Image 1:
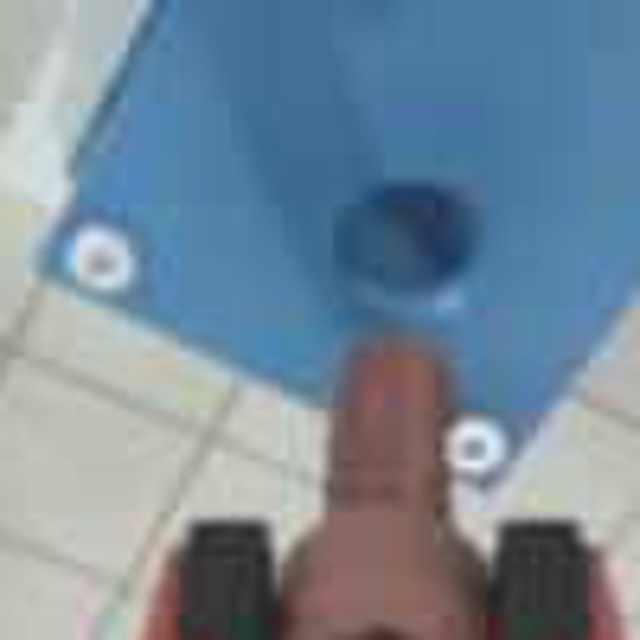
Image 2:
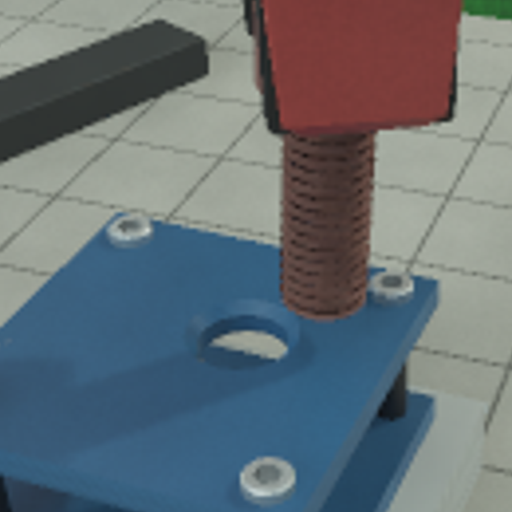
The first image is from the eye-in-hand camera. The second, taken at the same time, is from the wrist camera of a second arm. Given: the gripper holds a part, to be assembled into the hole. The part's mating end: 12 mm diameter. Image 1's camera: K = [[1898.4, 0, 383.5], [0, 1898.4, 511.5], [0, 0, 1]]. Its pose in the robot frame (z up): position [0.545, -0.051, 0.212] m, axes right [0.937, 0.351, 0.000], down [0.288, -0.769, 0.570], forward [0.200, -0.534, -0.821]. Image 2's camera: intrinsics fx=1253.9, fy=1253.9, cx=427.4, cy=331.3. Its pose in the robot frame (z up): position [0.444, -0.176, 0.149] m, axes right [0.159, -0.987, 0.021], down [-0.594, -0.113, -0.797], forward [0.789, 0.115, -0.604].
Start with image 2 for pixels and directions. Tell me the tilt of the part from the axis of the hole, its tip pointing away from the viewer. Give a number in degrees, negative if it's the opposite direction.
1
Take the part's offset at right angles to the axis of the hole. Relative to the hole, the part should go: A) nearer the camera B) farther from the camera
B
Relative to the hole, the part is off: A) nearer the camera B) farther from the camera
A
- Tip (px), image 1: [391, 379]
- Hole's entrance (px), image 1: [417, 247]
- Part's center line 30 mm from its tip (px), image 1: [385, 572]
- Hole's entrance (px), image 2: [242, 333]
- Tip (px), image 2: [323, 296]
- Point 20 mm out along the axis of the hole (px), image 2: [231, 211]
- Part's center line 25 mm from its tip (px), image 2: [329, 135]
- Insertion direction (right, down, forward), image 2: [-0.02, 0.80, 0.60]
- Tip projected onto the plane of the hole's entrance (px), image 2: [324, 335]
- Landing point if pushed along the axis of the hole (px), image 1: [391, 346]
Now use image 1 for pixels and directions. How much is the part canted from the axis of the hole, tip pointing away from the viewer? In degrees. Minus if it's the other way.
-3
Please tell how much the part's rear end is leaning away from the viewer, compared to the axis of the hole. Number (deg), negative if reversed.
3
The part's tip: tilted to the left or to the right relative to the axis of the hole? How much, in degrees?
Right, 1 degree
